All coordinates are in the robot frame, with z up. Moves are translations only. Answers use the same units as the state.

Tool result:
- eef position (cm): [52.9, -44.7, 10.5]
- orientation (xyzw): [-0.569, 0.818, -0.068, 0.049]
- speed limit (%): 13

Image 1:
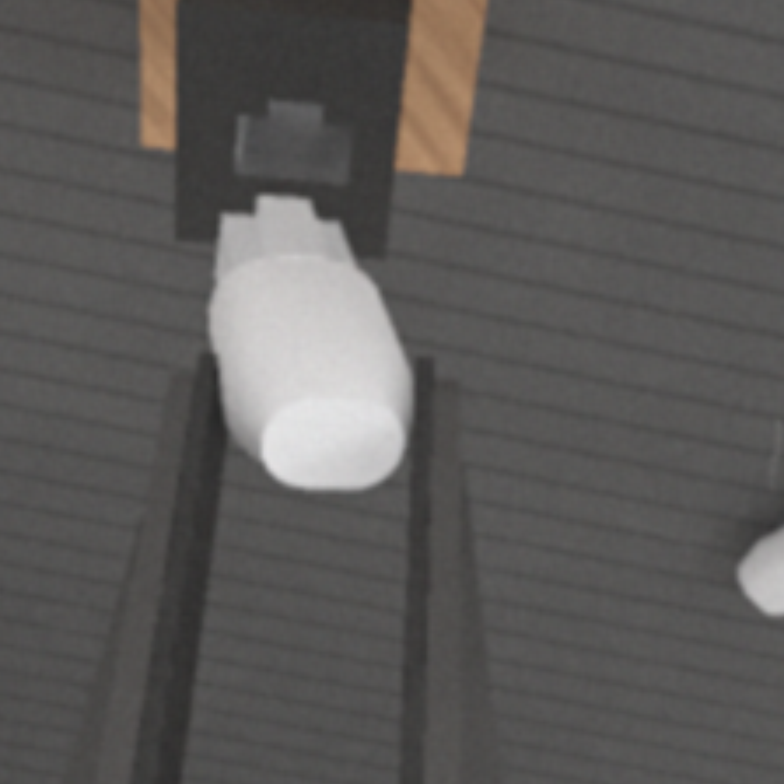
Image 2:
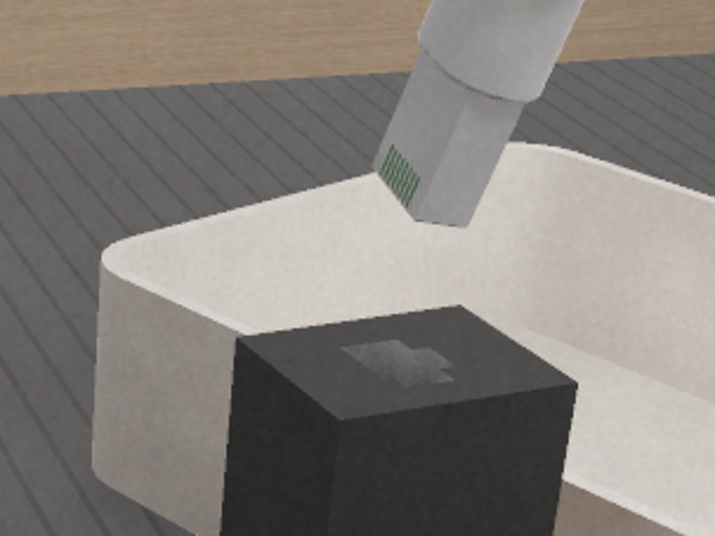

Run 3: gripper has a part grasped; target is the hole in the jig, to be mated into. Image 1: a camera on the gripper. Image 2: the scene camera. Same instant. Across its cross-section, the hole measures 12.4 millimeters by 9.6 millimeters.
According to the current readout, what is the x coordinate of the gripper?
52.9 cm
